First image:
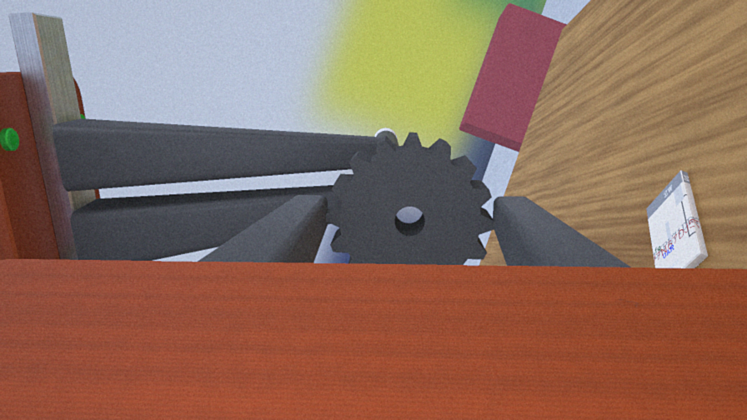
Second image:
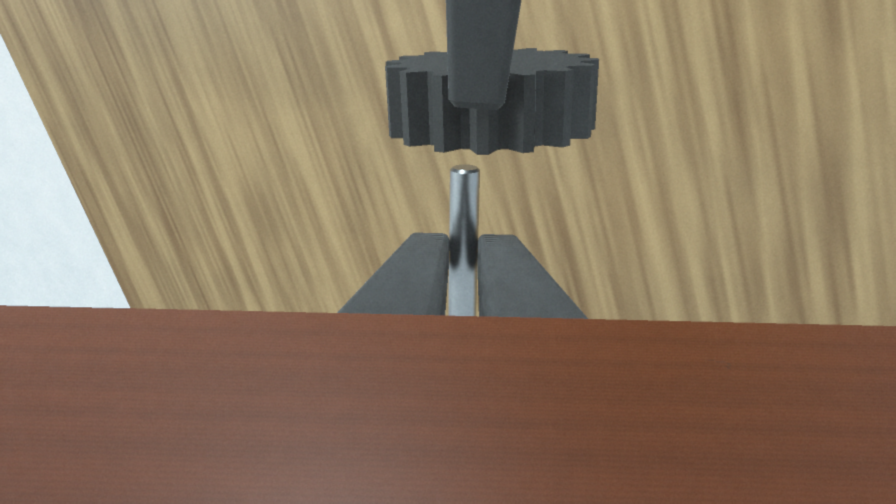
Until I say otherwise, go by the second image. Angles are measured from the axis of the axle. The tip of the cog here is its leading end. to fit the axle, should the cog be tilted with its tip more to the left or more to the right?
left

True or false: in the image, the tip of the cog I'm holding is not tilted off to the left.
True

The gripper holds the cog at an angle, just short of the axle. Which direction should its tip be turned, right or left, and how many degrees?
Left, 2 degrees

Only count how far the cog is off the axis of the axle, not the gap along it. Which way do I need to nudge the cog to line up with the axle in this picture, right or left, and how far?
Left, 4.2 mm

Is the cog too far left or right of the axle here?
right

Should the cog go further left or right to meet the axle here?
left

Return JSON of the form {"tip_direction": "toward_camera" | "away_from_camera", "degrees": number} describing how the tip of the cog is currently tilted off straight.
{"tip_direction": "away_from_camera", "degrees": 3}

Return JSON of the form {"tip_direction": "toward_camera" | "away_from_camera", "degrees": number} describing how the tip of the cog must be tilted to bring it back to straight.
{"tip_direction": "toward_camera", "degrees": 3}

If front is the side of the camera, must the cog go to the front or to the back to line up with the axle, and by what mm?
To the front, 3.1 mm.

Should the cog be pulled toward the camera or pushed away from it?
pulled

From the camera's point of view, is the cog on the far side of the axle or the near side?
The far side
